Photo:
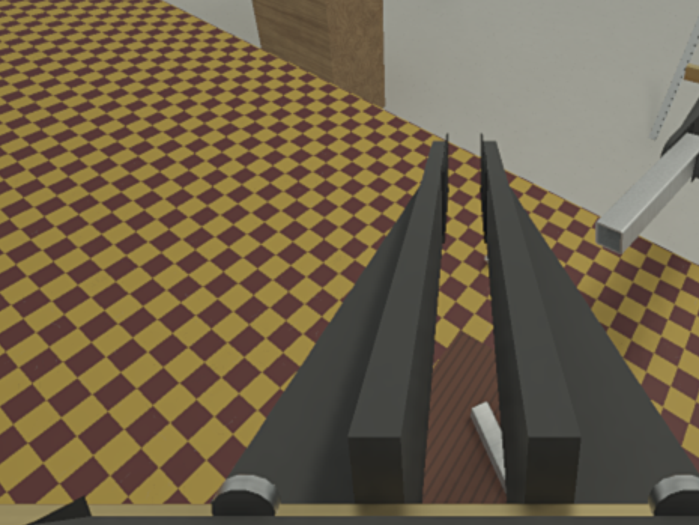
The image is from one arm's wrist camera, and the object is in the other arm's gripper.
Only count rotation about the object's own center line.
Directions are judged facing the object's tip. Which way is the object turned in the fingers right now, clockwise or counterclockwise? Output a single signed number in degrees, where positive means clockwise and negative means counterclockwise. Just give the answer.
-5
